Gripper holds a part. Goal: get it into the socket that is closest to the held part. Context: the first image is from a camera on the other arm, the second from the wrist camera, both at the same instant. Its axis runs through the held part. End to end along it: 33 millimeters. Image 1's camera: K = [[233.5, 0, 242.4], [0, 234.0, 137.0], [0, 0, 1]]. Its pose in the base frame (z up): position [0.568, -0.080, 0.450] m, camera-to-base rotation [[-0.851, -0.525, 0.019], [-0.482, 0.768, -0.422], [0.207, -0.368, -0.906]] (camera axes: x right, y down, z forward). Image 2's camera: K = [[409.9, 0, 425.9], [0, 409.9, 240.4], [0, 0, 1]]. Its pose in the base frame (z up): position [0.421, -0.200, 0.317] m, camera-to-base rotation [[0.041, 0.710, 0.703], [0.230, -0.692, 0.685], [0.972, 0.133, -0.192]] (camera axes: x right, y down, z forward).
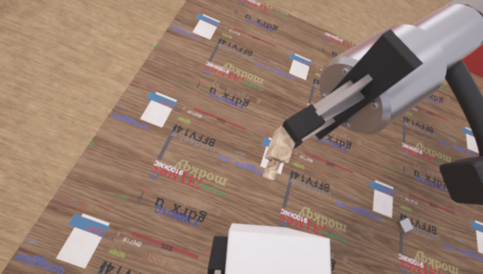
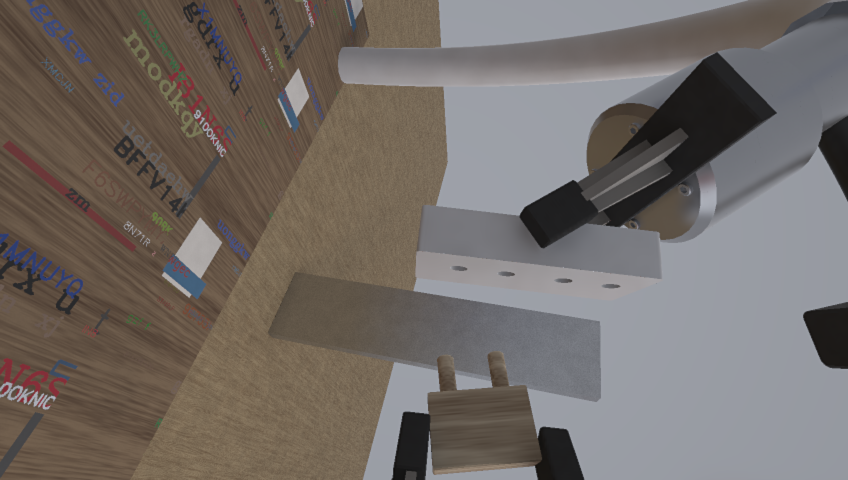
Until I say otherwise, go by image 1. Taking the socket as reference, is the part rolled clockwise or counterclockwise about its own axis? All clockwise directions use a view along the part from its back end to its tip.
counterclockwise
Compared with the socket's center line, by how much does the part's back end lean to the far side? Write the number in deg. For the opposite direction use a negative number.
-7.8
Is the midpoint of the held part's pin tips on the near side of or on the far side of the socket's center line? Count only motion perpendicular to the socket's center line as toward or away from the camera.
far side
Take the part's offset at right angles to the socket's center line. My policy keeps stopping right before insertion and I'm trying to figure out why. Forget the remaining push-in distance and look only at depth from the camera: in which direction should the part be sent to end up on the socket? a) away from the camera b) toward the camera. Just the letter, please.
b
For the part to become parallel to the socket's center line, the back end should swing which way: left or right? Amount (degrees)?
left, 18.7 degrees
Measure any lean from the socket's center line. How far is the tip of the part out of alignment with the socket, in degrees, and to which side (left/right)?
18.7 degrees, left
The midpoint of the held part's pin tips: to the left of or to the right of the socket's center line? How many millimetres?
left, 1.6 mm
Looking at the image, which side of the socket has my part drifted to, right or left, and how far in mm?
Left, 1.6 mm
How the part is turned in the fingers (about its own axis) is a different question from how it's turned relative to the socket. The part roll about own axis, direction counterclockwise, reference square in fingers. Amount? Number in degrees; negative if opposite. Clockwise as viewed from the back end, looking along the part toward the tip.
1.5
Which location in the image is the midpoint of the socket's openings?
[268, 227]
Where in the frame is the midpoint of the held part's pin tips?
[267, 178]
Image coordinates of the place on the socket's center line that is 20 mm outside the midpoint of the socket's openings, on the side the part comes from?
[269, 192]
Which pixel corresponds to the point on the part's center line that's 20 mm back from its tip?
[279, 149]
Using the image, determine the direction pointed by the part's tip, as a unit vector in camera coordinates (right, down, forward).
[-0.38, 0.92, -0.14]
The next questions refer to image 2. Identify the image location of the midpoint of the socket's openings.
[482, 271]
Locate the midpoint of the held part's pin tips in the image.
[470, 355]
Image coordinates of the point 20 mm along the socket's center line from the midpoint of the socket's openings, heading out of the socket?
[478, 328]
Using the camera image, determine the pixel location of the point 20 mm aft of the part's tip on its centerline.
[479, 419]
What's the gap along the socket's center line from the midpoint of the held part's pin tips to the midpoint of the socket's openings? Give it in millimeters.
28.7 mm
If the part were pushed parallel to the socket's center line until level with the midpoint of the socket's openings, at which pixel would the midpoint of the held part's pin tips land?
[476, 271]
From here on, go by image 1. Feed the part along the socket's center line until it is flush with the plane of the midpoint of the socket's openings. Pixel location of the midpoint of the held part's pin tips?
[265, 227]
